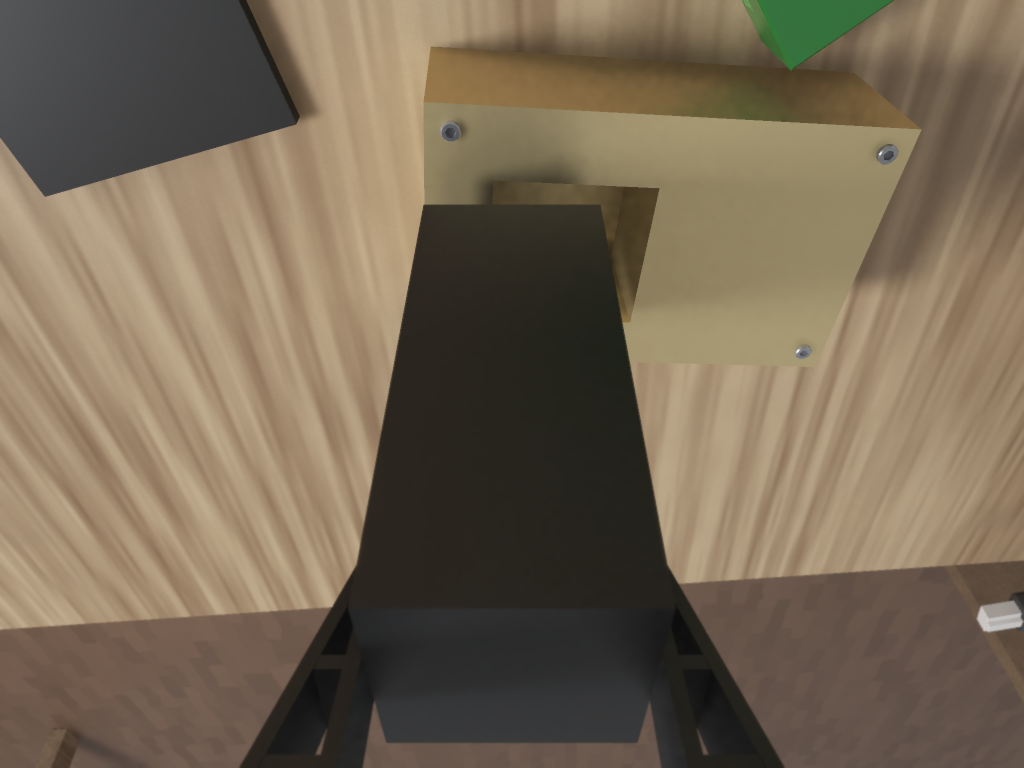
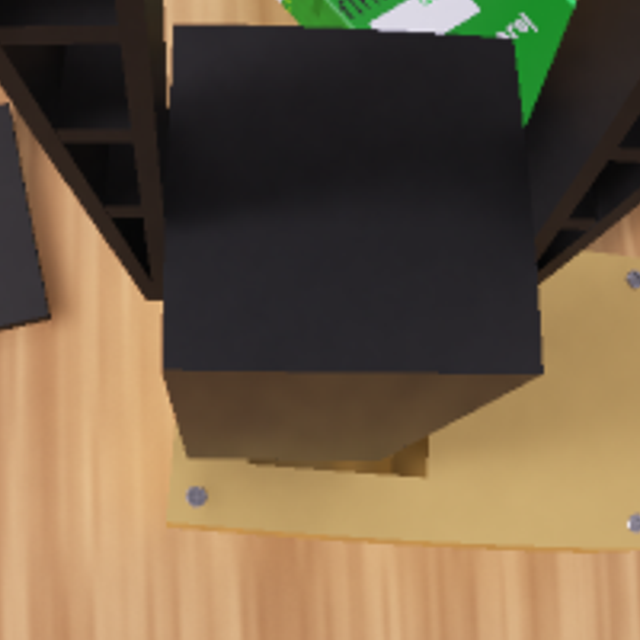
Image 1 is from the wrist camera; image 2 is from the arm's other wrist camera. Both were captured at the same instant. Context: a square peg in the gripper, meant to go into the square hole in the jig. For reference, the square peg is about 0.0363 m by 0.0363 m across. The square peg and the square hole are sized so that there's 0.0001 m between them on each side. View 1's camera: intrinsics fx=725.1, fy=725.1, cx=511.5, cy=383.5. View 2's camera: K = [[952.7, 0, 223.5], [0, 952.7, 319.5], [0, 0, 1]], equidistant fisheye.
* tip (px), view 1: (512, 278)
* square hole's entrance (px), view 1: (567, 257)
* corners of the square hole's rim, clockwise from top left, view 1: (493, 180), (659, 188), (630, 322), (485, 318)
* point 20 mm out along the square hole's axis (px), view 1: (576, 306)
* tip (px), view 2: (284, 364)
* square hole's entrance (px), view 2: (344, 381)
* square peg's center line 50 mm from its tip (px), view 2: (310, 298)
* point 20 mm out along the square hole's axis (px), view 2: (363, 361)
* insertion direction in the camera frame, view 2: [-0.06, 0.25, 0.97]
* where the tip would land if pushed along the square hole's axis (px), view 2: (278, 375)
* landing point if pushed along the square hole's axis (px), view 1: (510, 254)
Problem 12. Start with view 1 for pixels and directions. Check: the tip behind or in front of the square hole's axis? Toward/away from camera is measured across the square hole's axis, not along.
in front
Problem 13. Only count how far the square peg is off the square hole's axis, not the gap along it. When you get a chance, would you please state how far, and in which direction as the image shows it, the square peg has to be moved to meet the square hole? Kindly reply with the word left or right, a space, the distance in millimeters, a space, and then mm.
right 13 mm
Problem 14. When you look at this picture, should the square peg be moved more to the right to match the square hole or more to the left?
right
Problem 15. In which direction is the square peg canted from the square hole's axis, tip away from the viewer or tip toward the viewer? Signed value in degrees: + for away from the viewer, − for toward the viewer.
-0.5
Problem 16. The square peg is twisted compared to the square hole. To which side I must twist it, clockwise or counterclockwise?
Clockwise
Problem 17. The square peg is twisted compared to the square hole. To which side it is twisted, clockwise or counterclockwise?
Counterclockwise
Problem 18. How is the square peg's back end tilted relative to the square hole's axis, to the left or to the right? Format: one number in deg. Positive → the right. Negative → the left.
-2.6
